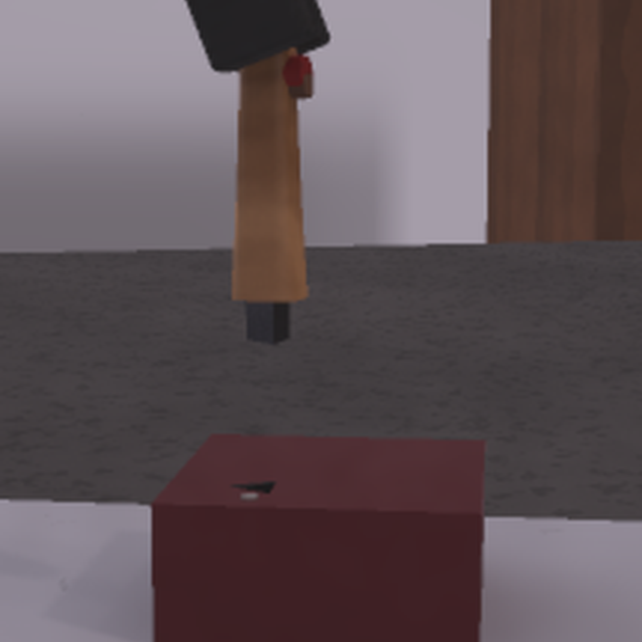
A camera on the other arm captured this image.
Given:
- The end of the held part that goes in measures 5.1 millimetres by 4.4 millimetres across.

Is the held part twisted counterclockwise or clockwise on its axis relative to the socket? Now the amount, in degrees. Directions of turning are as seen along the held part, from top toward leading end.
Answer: Can't tell exactly from this view: somewhere between 37° clockwise and 5° clockwise. A closer look or another angle would help.
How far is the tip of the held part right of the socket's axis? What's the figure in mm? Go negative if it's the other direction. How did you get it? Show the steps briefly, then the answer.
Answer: Leading end at [269, 341], socket at [257, 486]
Gap along the axis ≈ 18.0 mm
Pushed straight in, it lands at [270, 494]
Its miss has a component of 12.9 px right
Scale that way ≈ 8.53 px/mm
Offset = 12.9 / 8.53 = 1.5 mm
Answer: 1.5
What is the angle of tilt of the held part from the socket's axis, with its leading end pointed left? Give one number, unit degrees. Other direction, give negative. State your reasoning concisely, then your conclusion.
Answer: Leading end at [269, 341]
20 mm back along its center line: [268, 164]
If it were straight, that would be at [268, 164]
The difference has a component of 0.1 px left
At about 8.91 px/mm, that's 0.1 / 8.91 = 0.0 mm
Its top leans asin(0.0 / 20) = 0° that way
Answer: 0
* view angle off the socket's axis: 76°
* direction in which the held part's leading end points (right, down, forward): [0.01, 0.99, 0.17]
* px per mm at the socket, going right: 8.4
